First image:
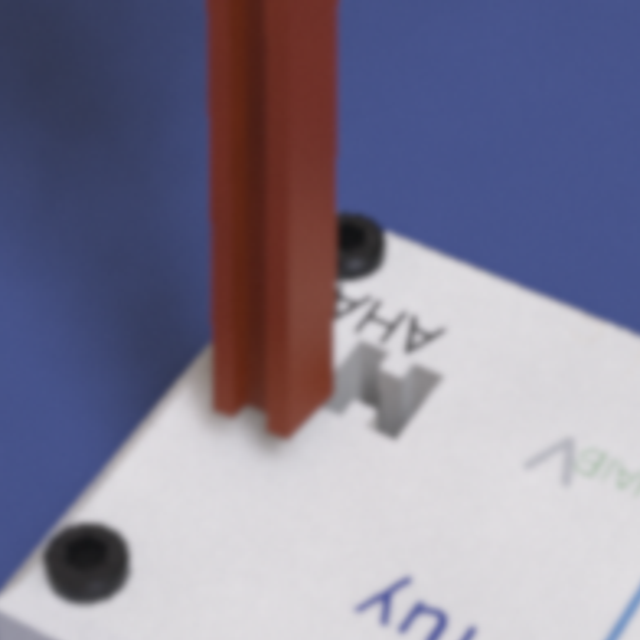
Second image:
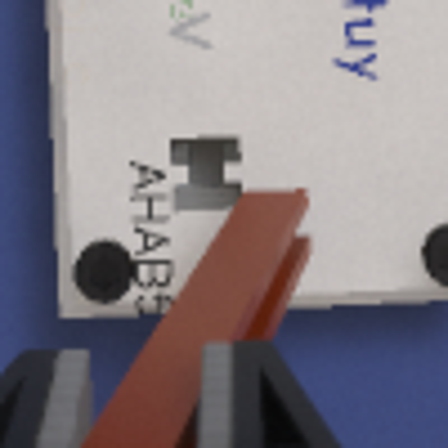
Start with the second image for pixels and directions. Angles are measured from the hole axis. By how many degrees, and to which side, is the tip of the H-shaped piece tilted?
10° to the right
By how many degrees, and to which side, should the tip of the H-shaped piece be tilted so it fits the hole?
10° to the left
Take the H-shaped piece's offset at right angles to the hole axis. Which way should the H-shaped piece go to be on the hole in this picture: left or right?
left
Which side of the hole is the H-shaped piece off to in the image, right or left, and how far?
Right, 8.0 mm
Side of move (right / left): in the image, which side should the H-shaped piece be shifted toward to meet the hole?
Left
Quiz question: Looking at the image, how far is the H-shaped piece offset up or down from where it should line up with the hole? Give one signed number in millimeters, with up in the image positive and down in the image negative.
-4.6 mm
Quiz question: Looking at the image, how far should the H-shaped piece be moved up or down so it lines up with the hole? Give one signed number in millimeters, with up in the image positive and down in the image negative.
+4.6 mm
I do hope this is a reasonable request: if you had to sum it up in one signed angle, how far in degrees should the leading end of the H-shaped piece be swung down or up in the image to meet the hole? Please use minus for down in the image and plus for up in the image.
-4°
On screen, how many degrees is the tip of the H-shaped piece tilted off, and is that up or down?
4°, up
